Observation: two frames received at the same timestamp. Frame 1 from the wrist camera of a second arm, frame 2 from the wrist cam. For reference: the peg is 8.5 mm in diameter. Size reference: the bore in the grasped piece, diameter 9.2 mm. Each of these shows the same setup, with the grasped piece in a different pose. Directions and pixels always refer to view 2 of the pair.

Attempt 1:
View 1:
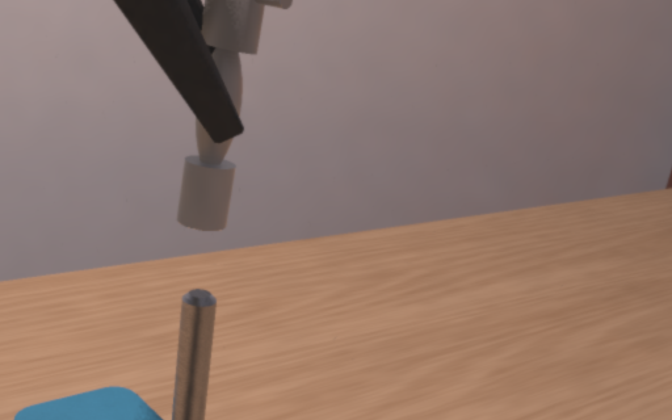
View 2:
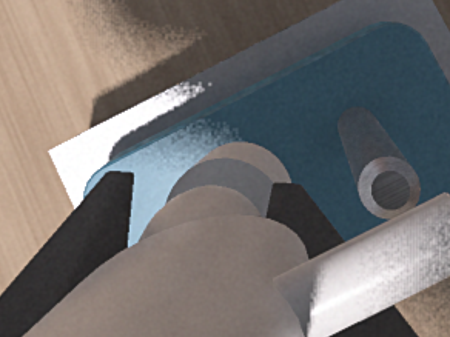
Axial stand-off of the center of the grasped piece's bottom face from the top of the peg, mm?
11 mm

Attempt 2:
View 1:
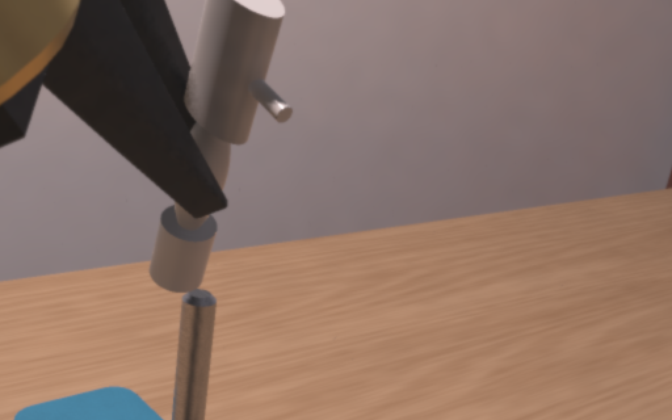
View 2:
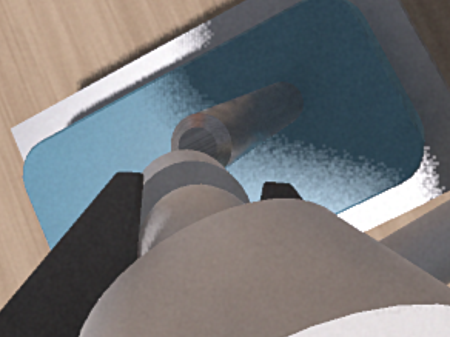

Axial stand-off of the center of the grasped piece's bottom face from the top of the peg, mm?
5 mm

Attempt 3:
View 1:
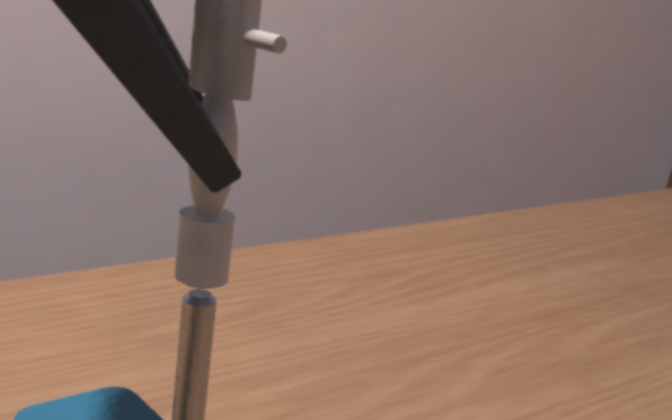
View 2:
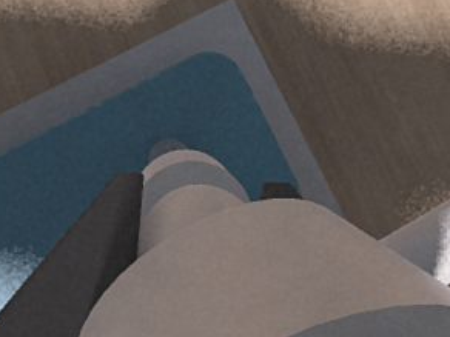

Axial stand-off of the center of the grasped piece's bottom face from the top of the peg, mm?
4 mm

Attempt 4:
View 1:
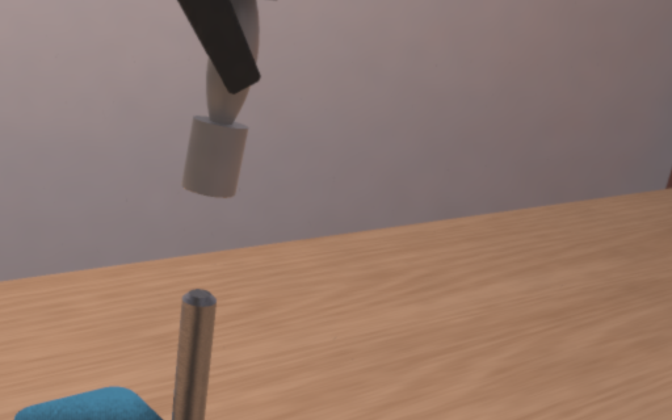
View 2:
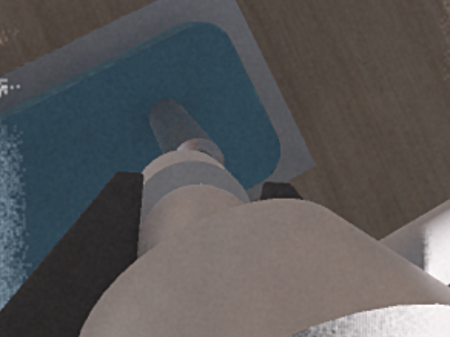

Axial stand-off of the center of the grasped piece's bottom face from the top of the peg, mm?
25 mm

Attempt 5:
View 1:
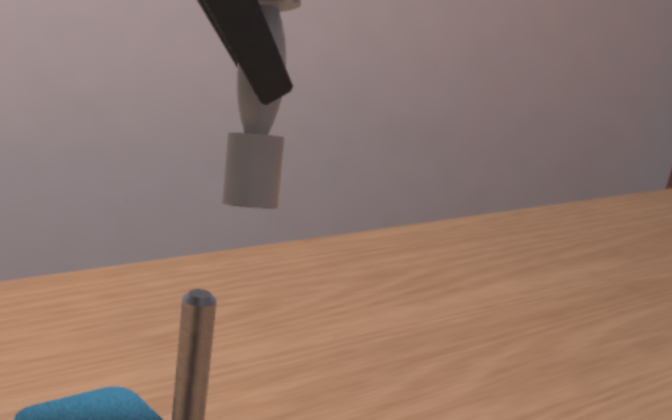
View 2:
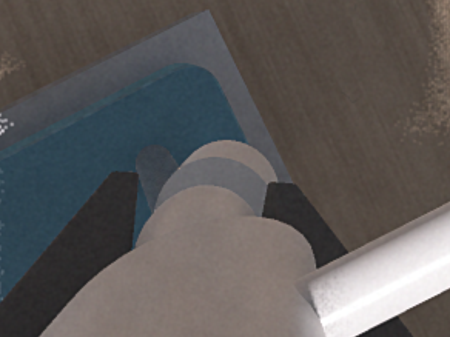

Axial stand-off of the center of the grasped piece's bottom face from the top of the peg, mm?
23 mm

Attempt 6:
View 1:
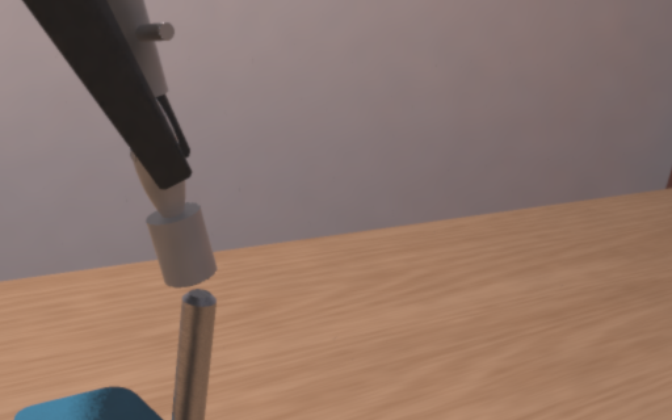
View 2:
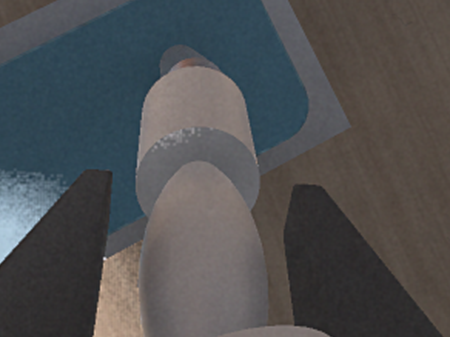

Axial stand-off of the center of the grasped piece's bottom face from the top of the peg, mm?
4 mm
